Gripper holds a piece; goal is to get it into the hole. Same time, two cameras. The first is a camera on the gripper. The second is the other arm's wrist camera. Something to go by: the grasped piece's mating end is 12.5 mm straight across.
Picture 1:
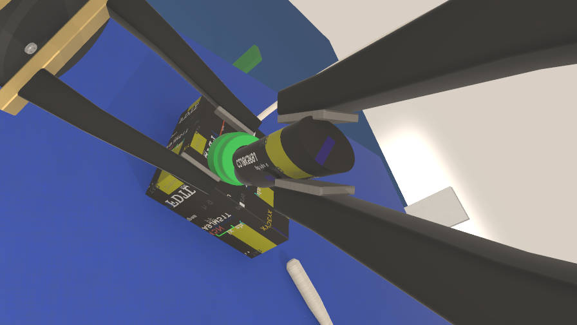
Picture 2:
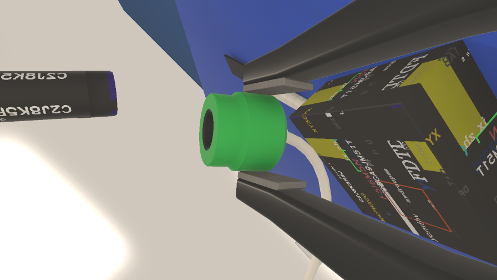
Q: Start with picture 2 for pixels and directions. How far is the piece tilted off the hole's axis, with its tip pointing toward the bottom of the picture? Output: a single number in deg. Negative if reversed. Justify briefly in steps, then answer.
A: Tip at (114, 93)
20 mm back along its center line: (26, 96)
If it were straight, that would be at (27, 85)
The difference has a component of 11.6 px toward the bottom of the picture
At about 4.01 px/mm, that's 11.6 / 4.01 = 2.9 mm
Its back end leans asin(2.9 / 20) = 8° that way, so its tip points toward the top of the picture
Final answer: -8
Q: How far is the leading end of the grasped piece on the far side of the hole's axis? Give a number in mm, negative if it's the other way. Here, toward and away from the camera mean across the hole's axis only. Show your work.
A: Picture 2: tip at (114, 93), hole at (207, 129)
Picture 1: tip at (248, 170), hole at (246, 159)
Let g be the gap along the axis, d the offset away from picture 2's camera, and s the offset downward in picture 2
s ≈ -8.7 mm
In picture 2 it looks 26.5 mm out along the axis: 0.97 g + 0.26 d + 0.01 s = 26.5
In picture 1 it looks 1.3 mm out along the axis: 0.35 g + 0.79 d + 0.51 s = 1.3
Solving: g = 28.9 mm, d = -5.5 mm
Final answer: -5.5
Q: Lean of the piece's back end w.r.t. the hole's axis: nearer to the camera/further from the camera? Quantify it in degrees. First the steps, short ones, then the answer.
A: If it were straight, the piece would be seen about 92° from end-on
It's seen about 85° from end-on
Its back end leans 92 - 85 = 7° nearer to the camera, so its tip points further from the camera
Final answer: nearer, 7 degrees
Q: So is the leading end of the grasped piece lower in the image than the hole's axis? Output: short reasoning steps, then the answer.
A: Tip at (114, 93), hole at (207, 129)
Gap along the axis ≈ 29.0 mm
Pushed straight in, it lands at (213, 103)
Its miss has a component of 26.6 px toward the top of the picture
Scale that way ≈ 3.05 px/mm
Offset = 26.6 / 3.05 = 8.7 mm
Final answer: no
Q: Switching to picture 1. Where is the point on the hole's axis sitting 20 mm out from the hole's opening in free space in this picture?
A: (262, 161)
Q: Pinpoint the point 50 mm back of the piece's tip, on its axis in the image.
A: (312, 149)
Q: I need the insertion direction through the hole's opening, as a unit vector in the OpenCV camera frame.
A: [-0.46, -0.05, 0.89]
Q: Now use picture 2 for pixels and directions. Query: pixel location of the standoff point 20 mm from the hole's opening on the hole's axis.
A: (145, 125)
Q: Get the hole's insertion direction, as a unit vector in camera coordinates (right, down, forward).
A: [0.92, 0.05, 0.39]
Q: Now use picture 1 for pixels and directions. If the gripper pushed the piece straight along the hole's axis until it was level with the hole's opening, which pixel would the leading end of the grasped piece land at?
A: (227, 166)
